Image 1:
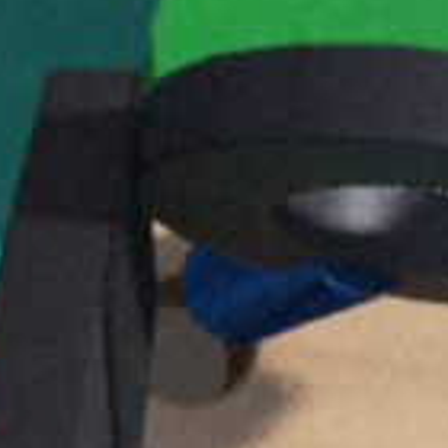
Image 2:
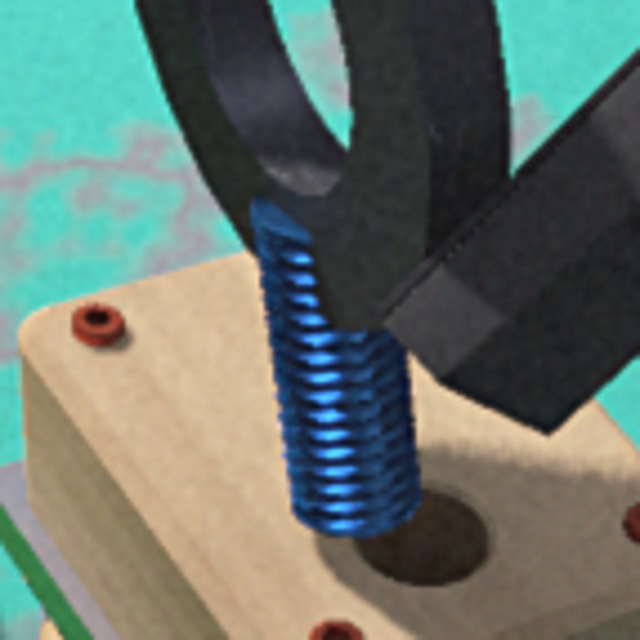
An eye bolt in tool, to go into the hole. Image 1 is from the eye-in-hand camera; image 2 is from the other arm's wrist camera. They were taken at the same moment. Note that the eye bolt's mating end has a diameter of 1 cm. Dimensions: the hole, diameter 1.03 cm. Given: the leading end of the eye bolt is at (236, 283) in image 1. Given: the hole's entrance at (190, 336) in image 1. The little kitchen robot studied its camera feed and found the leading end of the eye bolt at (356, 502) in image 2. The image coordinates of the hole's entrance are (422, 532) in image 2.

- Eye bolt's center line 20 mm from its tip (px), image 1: (335, 241)
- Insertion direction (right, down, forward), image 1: [-0.19, 0.24, 0.95]
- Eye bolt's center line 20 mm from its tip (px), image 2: (330, 269)
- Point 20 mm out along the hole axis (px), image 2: (446, 337)
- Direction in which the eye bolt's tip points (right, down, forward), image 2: [-0.04, 0.77, 0.64]
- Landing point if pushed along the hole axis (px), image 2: (354, 527)
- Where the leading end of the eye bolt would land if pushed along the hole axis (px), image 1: (232, 288)

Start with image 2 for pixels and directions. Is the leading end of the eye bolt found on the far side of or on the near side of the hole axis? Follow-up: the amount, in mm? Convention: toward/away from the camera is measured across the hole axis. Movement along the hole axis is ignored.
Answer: 0.3 mm to the near side

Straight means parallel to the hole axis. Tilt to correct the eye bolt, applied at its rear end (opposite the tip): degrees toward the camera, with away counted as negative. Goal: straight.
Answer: 10°

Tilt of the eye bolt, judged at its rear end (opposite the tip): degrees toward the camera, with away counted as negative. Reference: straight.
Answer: -10°

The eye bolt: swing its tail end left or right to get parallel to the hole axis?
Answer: Right
